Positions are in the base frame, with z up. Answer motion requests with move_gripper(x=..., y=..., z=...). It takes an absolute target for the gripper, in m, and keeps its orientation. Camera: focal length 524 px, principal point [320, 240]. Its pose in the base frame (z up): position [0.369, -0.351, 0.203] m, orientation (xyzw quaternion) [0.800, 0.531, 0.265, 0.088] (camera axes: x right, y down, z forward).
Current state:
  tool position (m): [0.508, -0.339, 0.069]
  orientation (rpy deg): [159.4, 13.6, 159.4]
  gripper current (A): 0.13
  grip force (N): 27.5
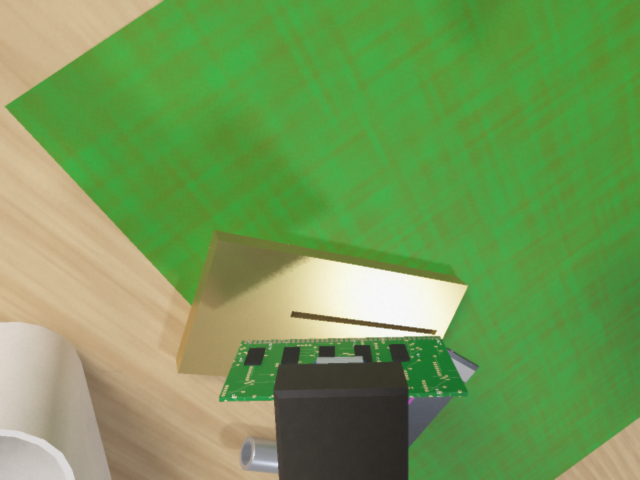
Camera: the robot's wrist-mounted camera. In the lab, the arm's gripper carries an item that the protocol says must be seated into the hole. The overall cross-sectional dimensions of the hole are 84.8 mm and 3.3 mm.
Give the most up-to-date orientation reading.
[159.4, 13.6, 159.4]

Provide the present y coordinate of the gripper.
-0.339 m
